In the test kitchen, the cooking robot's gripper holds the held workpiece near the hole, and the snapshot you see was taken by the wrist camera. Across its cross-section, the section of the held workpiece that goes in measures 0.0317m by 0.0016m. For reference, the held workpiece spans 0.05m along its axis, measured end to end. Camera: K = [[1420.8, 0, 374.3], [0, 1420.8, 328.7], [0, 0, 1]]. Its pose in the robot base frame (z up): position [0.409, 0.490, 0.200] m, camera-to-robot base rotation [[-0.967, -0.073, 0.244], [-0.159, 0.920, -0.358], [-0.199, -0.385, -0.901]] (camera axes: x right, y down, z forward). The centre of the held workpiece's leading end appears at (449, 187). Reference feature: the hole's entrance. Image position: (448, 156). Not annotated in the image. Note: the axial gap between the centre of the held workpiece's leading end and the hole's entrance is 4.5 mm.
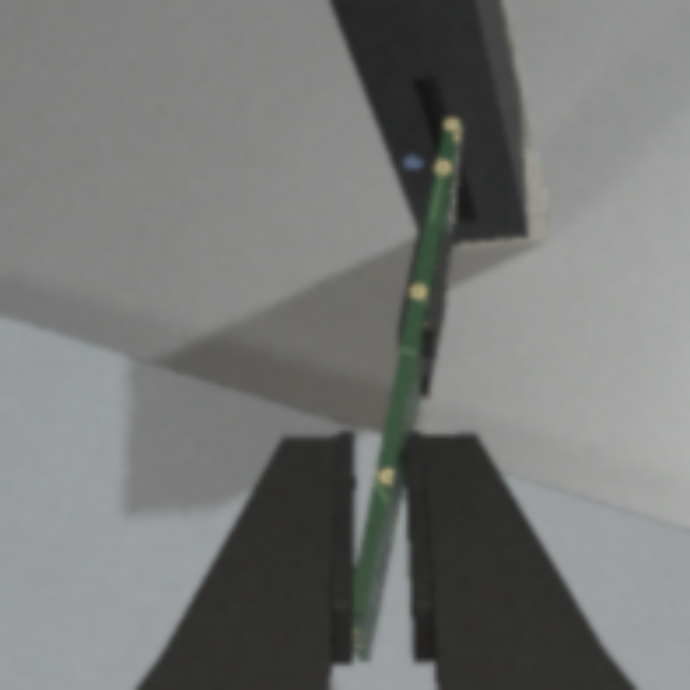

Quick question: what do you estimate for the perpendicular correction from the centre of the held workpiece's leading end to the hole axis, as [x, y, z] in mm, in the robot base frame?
[0.1, 0.0, -1.1]

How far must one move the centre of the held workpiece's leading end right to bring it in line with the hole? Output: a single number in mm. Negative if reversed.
0.1

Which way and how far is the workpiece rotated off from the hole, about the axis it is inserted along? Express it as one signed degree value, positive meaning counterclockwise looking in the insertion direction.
-11.0°

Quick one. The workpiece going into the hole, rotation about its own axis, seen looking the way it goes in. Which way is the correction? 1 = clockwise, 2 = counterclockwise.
2

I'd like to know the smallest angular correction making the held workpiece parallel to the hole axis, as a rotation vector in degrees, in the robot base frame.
[1, 0, 12]

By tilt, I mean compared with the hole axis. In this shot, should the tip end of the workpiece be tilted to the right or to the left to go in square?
It should be tilted to the left.

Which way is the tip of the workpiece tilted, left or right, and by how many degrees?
Right, 12.0 degrees

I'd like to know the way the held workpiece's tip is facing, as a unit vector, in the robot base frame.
[-0.04, -1.00, 0.01]
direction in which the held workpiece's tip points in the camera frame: [0.19, -0.92, 0.34]
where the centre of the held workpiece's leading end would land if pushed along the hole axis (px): (447, 151)
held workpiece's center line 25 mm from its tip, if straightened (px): (456, 400)
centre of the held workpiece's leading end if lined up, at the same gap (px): (449, 191)
